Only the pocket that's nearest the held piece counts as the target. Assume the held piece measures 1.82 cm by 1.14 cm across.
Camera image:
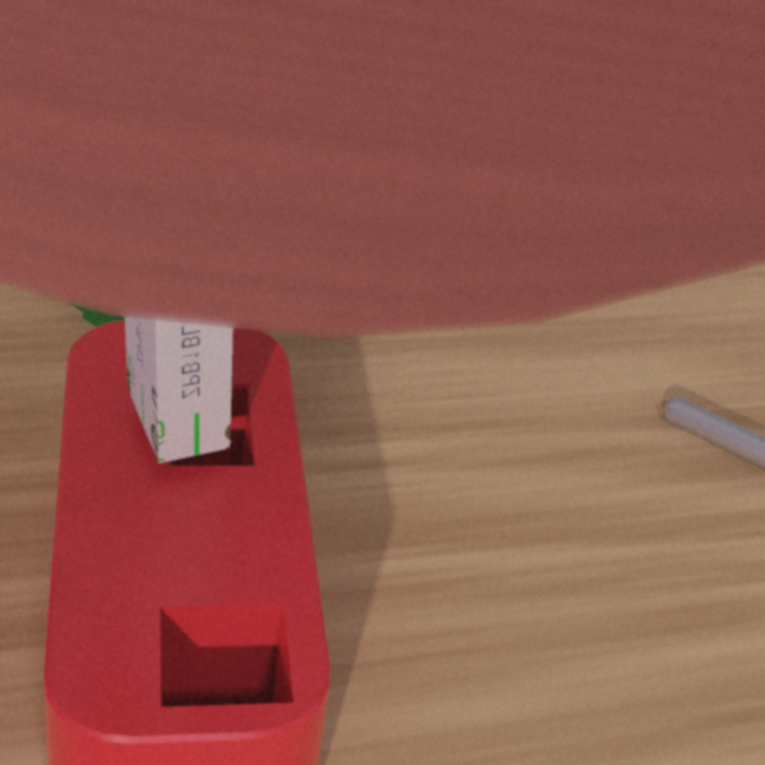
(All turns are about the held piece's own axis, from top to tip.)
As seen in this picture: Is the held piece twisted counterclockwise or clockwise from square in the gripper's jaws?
counterclockwise
